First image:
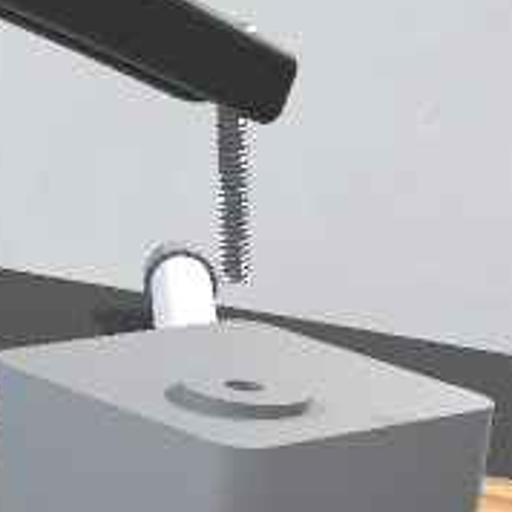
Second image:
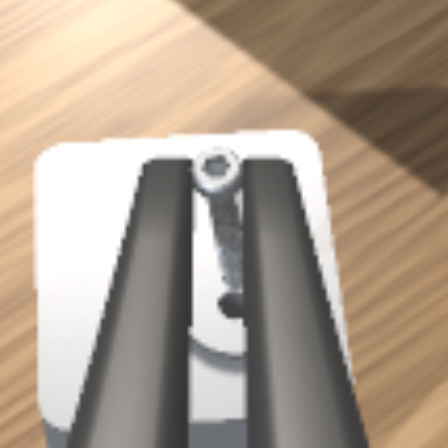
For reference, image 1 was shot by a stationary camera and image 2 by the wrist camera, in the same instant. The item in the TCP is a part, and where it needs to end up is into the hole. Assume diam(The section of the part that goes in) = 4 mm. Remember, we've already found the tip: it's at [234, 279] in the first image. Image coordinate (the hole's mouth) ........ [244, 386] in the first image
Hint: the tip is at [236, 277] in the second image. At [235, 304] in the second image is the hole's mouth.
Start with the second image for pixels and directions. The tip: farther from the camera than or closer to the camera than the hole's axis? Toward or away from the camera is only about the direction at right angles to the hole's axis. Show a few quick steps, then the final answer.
The second image: tip at [236, 277], hole at [235, 304]
The first image: tip at [234, 279], hole at [244, 386]
Let g be the gap along the axis, d the offset away from the second image's camera, and s the offset to the right in the second image
s ≈ 0.1 mm
In the second image it looks 3.7 mm out along the axis: 0.52 g + 0.85 d = 3.7
In the first image it looks 12.6 mm out along the axis: 0.97 g + 0.17 d - 0.18 s = 12.6
Solving: g = 13.7 mm, d = -4.0 mm
Answer: Closer

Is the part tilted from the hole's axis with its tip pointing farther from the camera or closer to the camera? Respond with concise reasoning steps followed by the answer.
Tip at [236, 277]
30 mm back along its center line: [217, 170]
If it were straight, that would be at [238, 148]
The difference has a component of 21.6 px closer to the camera
At about 6.53 px/mm, that's 21.6 / 6.53 = 3.3 mm
Its rear end leans asin(3.3 / 30) = 6° that way, so its tip points farther from the camera
Answer: Farther

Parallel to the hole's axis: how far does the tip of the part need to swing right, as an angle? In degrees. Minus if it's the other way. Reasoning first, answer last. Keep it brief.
Tip at [236, 277]
30 mm back along its center line: [217, 170]
If it were straight, that would be at [238, 148]
The difference has a component of 21.2 px left
At about 8.13 px/mm, that's 21.2 / 8.13 = 2.6 mm
Its rear end leans asin(2.6 / 30) = 5° that way, so its tip points right
Answer: -5
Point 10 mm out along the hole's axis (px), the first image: [254, 307]
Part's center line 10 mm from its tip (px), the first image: [233, 198]
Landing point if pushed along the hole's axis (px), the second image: [235, 328]
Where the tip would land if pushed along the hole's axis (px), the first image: [220, 388]

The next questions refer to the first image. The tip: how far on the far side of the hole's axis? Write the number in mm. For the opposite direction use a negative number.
-2.9

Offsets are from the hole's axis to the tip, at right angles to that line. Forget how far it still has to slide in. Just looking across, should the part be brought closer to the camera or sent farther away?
farther away
